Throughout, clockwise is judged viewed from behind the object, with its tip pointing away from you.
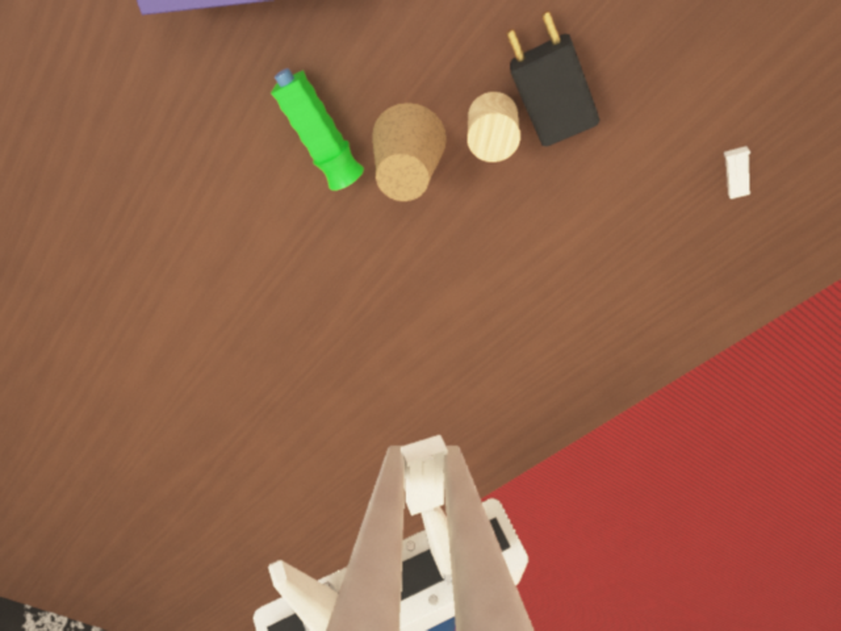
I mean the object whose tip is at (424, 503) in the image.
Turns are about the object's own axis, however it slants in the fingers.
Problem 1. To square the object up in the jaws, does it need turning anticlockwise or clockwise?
Clockwise

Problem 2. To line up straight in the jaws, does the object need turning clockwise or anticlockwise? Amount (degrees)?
Clockwise, 20°
